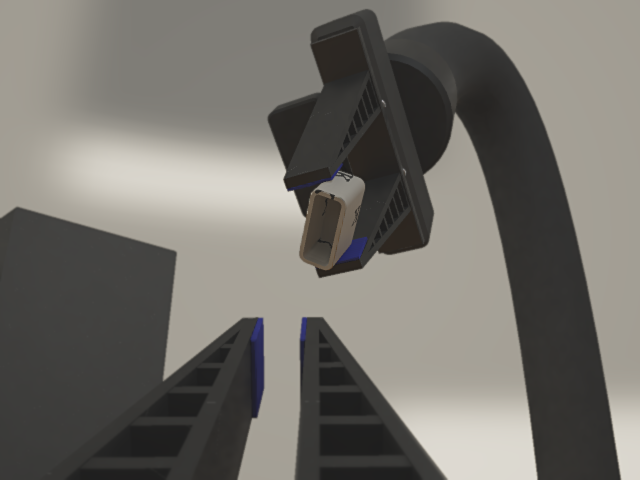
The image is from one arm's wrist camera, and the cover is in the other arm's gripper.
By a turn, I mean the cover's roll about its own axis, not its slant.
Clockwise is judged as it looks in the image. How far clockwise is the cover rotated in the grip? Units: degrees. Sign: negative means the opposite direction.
32
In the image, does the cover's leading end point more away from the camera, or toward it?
toward
